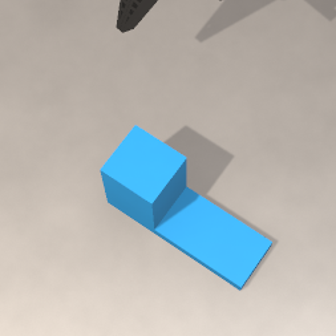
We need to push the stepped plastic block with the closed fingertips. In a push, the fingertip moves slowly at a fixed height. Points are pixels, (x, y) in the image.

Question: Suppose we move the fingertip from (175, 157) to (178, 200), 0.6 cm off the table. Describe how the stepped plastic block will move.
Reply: It slides, and turns clockwise by about 20° (seen from above).

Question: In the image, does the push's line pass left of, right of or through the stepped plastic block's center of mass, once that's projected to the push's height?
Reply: Right of it

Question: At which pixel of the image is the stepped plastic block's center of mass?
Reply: (159, 192)

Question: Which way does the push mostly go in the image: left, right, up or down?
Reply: down
